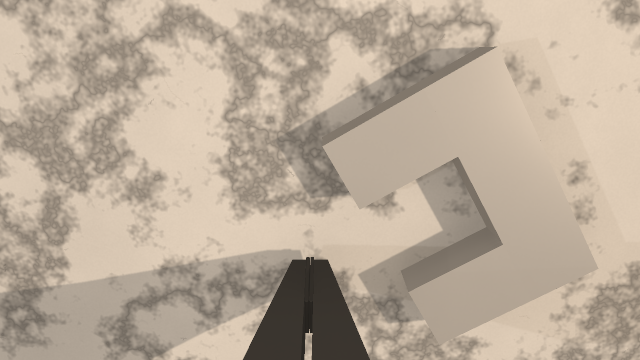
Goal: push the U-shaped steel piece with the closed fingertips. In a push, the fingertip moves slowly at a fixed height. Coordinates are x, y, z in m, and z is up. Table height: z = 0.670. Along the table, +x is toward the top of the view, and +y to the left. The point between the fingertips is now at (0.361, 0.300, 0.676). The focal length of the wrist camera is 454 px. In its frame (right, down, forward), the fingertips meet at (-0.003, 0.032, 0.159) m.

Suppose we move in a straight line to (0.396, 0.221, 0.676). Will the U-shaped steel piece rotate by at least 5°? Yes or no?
Yes

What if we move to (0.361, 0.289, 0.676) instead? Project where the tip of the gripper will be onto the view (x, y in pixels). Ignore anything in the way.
(342, 272)
